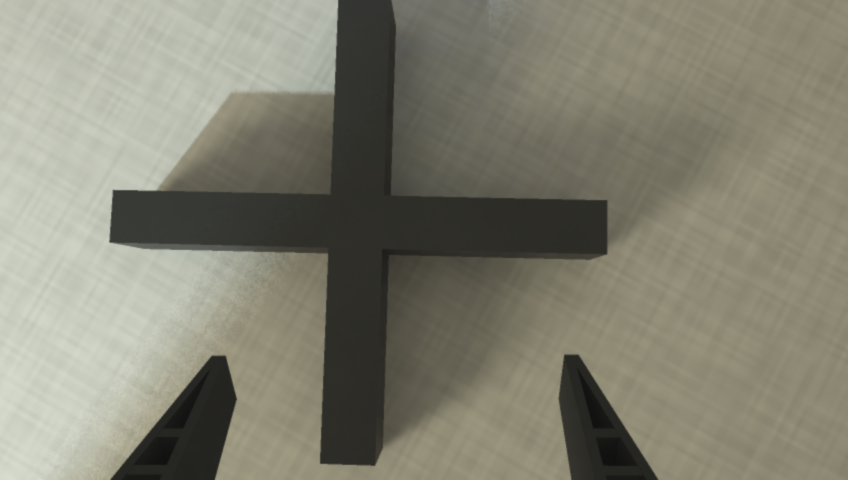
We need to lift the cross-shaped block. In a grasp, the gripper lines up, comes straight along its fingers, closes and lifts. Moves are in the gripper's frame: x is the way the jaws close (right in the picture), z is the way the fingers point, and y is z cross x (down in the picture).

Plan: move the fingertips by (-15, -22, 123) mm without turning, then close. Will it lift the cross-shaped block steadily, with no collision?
Yes

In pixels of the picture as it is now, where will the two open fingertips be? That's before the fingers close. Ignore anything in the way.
(268, 55) and (466, 52)

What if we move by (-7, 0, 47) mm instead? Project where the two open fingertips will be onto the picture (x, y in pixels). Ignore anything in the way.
(250, 242) and (505, 240)
